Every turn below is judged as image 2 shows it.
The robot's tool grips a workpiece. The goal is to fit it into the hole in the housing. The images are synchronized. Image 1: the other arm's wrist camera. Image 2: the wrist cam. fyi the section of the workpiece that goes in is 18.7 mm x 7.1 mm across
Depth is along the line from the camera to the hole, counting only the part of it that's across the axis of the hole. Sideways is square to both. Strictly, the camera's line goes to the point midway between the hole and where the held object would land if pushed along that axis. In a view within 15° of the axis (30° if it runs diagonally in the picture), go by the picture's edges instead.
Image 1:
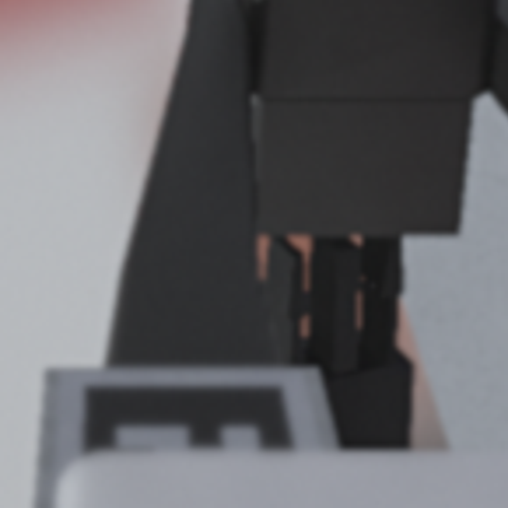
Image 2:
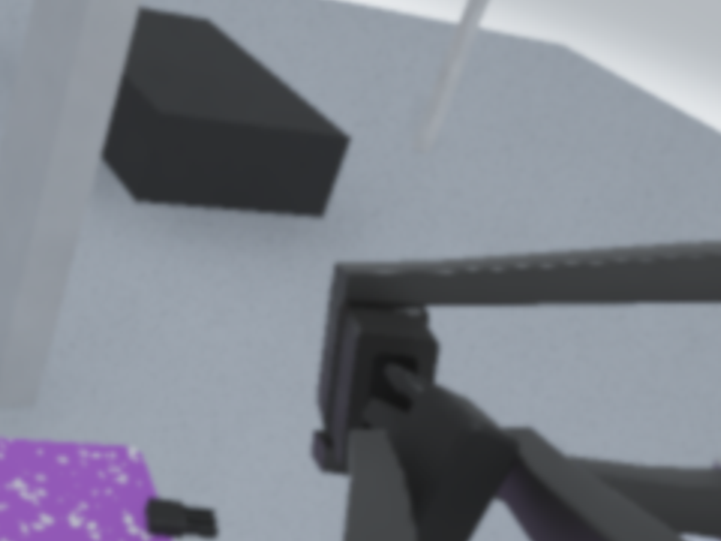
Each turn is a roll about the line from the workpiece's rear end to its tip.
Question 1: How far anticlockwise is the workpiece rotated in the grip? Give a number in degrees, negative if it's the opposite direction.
-29
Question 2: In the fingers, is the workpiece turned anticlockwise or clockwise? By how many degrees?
Clockwise, 29 deg
